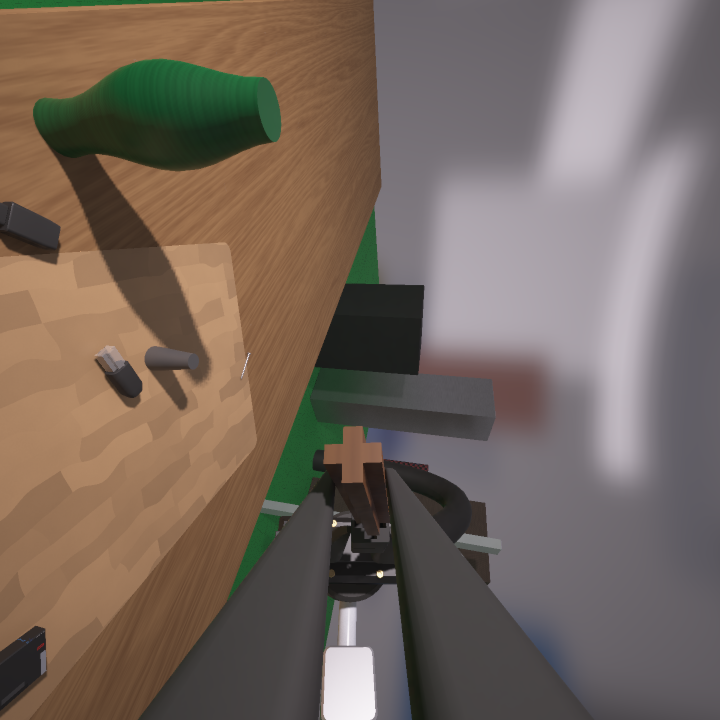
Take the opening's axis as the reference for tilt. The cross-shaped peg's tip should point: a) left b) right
a
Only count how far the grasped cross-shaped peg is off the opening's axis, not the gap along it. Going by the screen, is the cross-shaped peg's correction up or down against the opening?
The correction is up on the screen.
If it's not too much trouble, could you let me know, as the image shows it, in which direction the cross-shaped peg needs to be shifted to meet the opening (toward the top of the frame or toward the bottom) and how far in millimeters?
Toward the top of the frame, 1.6 mm
